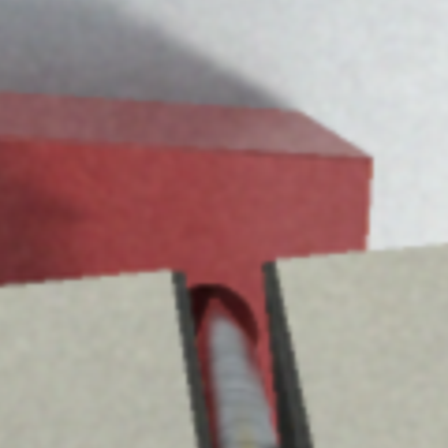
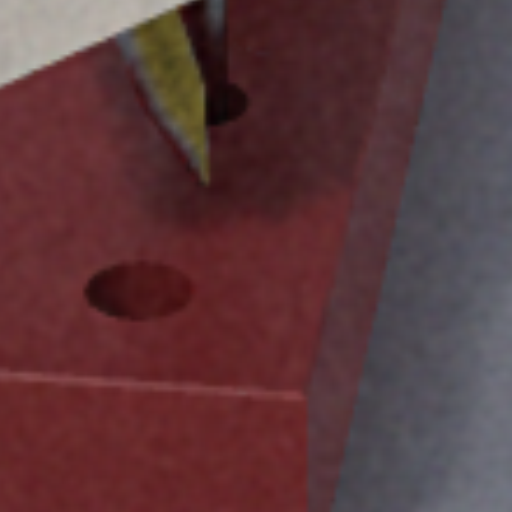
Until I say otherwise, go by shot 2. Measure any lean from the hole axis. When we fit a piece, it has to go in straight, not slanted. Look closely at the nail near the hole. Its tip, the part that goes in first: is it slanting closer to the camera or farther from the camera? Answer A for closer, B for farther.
A
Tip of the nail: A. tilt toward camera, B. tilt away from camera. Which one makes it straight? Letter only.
B
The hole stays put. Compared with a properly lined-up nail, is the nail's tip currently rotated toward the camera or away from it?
The tip is rotated 11° toward the camera.
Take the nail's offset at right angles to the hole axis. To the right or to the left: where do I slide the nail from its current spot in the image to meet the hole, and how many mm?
To the left, 3.8 mm
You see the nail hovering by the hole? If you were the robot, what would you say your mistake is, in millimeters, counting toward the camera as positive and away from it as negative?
-1.0 mm
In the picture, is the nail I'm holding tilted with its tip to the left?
No
